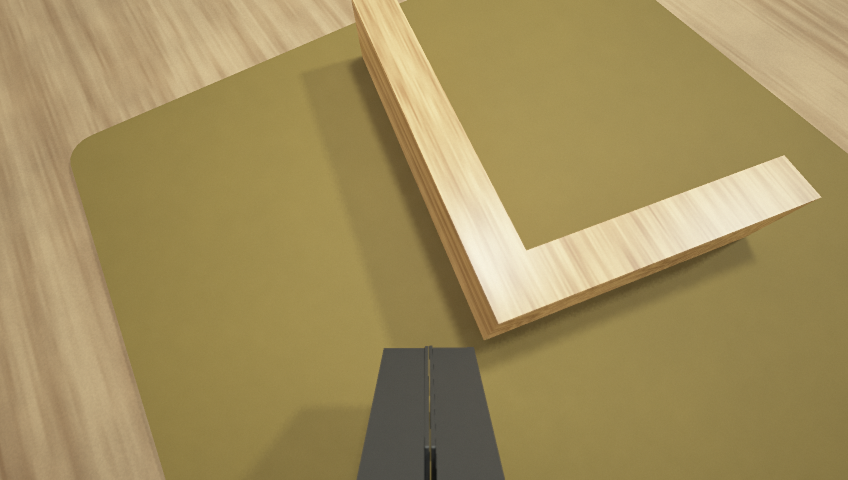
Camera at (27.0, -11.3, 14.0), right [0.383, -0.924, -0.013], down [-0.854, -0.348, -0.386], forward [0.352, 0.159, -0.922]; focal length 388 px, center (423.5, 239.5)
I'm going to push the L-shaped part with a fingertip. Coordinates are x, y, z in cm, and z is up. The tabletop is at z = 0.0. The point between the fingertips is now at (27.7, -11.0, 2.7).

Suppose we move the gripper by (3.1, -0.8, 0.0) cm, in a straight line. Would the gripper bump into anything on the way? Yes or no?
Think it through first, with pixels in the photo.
Path of the gripper's tip: (429, 374) to (493, 283)
Height above the table: 2.7 cm to 2.7 cm
After 1.3 cm, a finger hits the L-shaped part at (499, 321).
Answer: Yes
